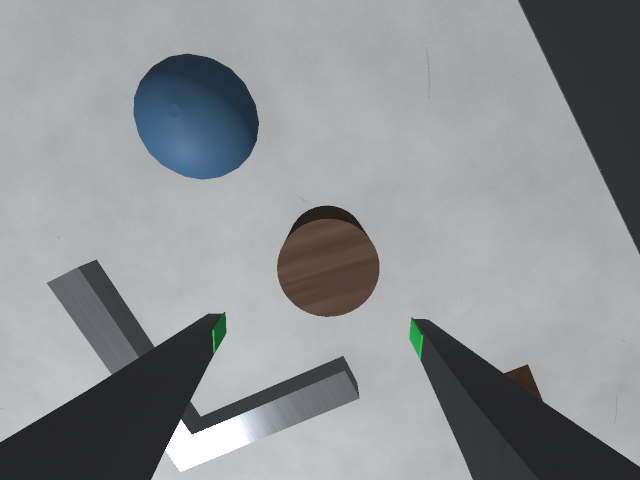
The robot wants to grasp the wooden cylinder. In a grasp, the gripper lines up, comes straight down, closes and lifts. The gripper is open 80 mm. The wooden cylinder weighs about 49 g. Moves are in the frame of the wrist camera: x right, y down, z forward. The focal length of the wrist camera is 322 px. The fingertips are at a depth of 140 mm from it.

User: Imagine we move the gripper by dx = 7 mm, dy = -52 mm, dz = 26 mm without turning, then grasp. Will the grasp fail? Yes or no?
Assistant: Yes

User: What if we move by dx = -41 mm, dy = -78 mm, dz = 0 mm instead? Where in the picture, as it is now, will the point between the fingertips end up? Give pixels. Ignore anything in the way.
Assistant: (224, 146)

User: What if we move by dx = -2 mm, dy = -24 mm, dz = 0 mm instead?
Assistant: (313, 270)
